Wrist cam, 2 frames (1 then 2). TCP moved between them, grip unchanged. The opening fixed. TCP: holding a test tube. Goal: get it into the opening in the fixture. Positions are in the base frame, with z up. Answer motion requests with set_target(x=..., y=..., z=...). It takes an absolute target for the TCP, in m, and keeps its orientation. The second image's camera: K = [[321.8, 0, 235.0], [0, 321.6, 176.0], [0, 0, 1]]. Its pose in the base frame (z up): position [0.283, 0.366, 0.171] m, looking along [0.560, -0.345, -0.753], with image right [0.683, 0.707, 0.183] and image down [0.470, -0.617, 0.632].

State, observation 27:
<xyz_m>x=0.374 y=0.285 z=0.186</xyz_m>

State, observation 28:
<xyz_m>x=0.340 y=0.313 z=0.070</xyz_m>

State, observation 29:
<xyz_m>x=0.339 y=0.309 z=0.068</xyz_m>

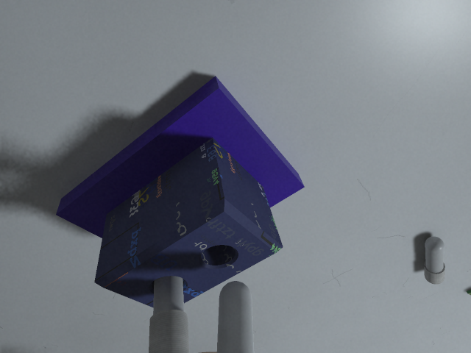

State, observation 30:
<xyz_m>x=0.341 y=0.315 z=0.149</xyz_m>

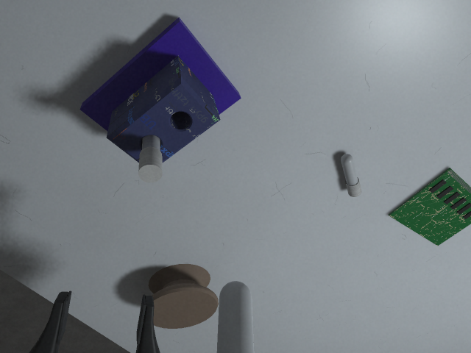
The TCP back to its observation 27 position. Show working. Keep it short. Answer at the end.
Now at x=0.341 y=0.315 z=0.149
Move by x=0.033 y=-0.030 z=0.037
x: 0.341 + 0.033 = 0.374
y: 0.315 - 0.030 = 0.285
z: 0.149 + 0.037 = 0.186
So: set_target(x=0.374, y=0.285, z=0.186)
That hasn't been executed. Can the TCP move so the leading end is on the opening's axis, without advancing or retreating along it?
set_target(x=0.334, y=0.308, z=0.149)
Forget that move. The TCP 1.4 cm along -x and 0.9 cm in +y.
set_target(x=0.327, y=0.324, z=0.149)
